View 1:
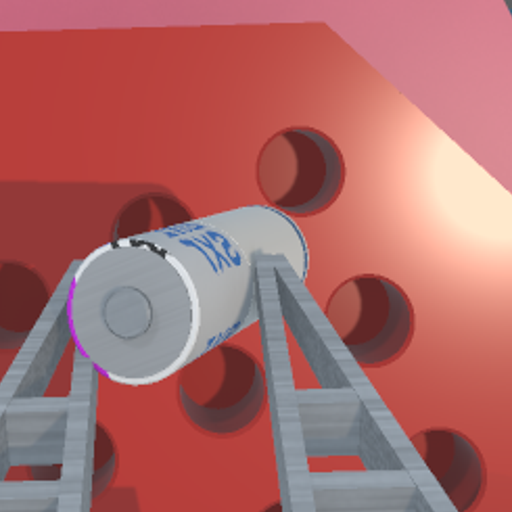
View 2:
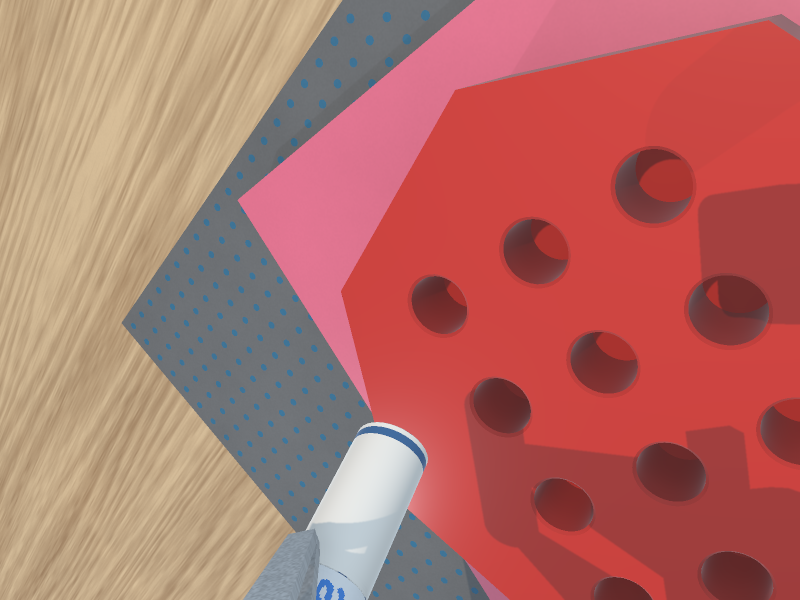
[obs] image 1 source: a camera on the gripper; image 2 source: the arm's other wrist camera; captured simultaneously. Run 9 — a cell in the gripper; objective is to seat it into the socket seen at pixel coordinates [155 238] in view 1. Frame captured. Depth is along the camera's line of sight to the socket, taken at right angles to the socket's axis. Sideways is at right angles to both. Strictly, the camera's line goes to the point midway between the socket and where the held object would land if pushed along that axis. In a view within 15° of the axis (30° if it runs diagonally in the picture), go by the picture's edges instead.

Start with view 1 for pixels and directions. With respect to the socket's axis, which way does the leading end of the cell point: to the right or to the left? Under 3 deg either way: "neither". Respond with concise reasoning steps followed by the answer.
Leading end at (259, 256)
50 mm back along its center line: (130, 312)
If it were straight, that would be at (305, 307)
The difference has a component of 173.2 px to the left
At about 10.11 px/mm, that's 173.2 / 10.11 = 17.1 mm
Its back end leans asin(17.1 / 50) = 20° that way, so its leading end points to the right
Final answer: right
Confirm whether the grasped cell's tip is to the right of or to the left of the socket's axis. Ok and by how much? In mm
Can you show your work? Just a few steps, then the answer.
Leading end at (259, 256), socket at (155, 238)
Gap along the axis ≈ 45.6 mm
Pushed straight in, it lands at (237, 231)
Its miss has a component of 81.8 px to the right
Scale that way ≈ 5.55 px/mm
Offset = 81.8 / 5.55 = 14.7 mm
Final answer: 14.7 mm right
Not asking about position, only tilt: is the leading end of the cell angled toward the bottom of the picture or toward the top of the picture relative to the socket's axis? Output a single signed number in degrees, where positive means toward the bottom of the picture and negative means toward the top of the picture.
-1
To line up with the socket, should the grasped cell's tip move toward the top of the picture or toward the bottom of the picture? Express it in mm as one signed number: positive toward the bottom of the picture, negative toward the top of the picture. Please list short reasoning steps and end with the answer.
Leading end at (259, 256), socket at (155, 238)
Gap along the axis ≈ 45.6 mm
Pushed straight in, it lands at (237, 231)
Its miss has a component of 7.2 px toward the top of the picture
Scale that way ≈ 5.66 px/mm
Offset = 7.2 / 5.66 = 1.3 mm
Final answer: 1.3
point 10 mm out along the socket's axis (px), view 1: (155, 243)
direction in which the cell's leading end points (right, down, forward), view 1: [0.33, 0.11, 0.94]
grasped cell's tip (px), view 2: (393, 446)
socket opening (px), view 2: (500, 407)
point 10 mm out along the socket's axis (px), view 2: (484, 426)
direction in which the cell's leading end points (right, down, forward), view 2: [0.36, -0.64, 0.68]
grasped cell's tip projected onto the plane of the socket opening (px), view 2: (485, 351)
